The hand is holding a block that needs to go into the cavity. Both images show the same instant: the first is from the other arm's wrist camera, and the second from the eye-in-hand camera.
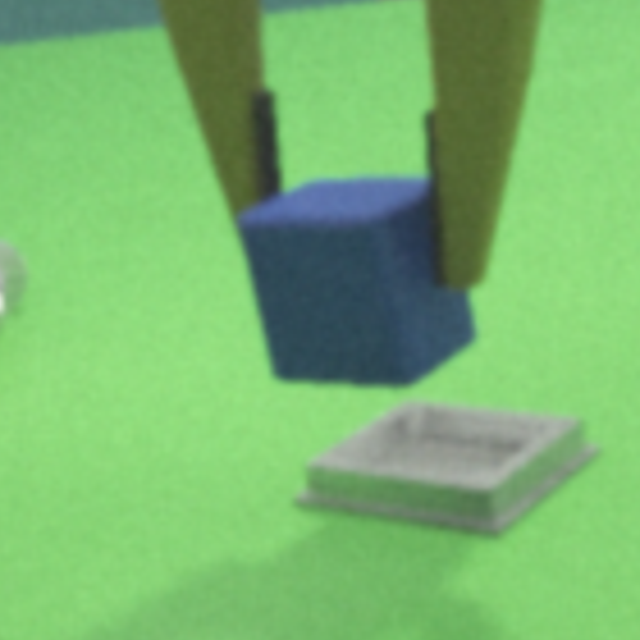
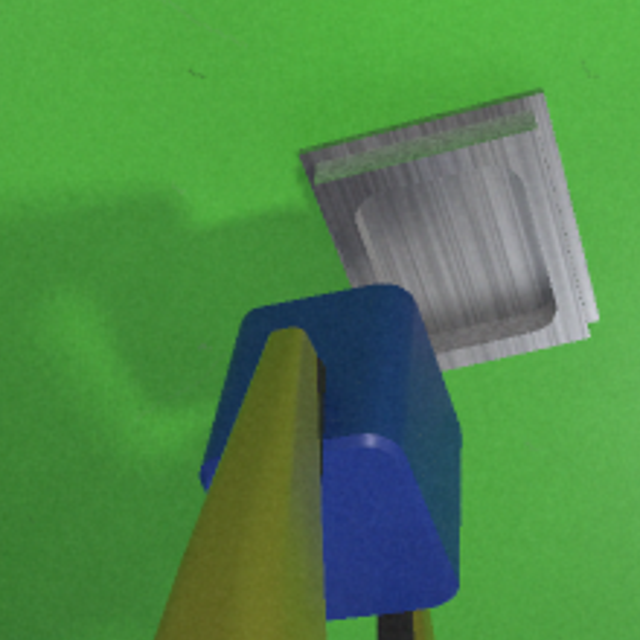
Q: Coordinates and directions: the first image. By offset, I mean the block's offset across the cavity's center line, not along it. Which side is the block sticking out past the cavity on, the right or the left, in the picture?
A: left
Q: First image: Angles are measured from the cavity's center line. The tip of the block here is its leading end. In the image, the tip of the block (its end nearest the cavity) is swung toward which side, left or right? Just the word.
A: right
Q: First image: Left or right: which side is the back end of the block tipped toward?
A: Left
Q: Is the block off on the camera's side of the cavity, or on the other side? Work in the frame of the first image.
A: the camera's side
